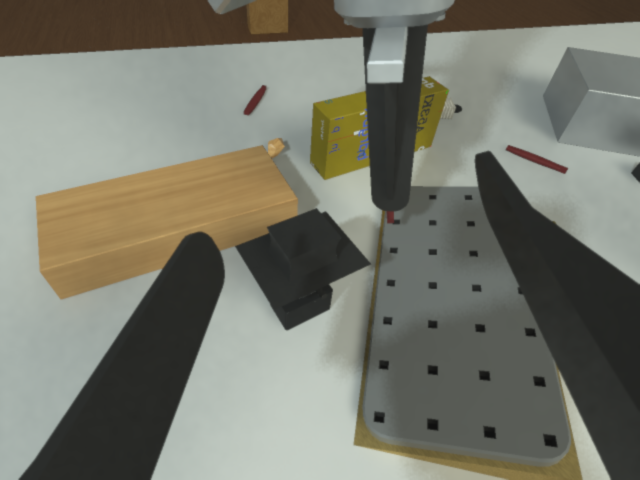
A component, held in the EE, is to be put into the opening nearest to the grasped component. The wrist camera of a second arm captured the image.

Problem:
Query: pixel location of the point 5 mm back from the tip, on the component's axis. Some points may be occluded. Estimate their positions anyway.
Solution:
[390, 215]
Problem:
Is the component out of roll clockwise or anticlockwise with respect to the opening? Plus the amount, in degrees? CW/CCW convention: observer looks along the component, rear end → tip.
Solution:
Unclear from this view: somewhere between 31° clockwise and 18° anticlockwise. I'd look again from closer, or from another side.
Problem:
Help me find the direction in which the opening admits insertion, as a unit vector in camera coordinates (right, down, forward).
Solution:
[0.15, 0.69, 0.71]
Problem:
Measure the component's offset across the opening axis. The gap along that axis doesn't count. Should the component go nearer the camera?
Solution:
No
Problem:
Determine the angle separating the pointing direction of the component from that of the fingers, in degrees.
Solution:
11
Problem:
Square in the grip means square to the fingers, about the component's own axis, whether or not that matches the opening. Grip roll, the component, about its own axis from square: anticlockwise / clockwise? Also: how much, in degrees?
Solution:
Hard to tell from this view: somewhere between 26° clockwise and 23° anticlockwise. A closer look or another angle would help.
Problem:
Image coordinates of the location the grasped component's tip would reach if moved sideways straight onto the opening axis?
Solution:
[392, 218]
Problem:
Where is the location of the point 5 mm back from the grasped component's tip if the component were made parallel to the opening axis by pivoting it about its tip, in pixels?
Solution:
[390, 213]
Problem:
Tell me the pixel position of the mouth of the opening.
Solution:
[393, 250]
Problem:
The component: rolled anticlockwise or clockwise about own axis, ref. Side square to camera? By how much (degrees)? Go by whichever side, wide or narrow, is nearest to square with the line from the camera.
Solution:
Can't tell exactly from this view: somewhere between 4° clockwise and 45° anticlockwise. A closer look or another angle would help.
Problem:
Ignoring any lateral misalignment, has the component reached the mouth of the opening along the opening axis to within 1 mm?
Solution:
no
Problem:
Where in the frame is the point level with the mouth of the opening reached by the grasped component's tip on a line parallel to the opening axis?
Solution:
[391, 252]
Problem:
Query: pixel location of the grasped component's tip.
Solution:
[390, 220]
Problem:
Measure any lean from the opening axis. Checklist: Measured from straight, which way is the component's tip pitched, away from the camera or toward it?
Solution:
The tip is pitched 11° away from the camera.
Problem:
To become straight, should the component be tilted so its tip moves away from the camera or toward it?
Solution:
It should be tilted so its tip moves toward the camera.
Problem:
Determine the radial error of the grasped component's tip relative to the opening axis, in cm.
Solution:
0.22
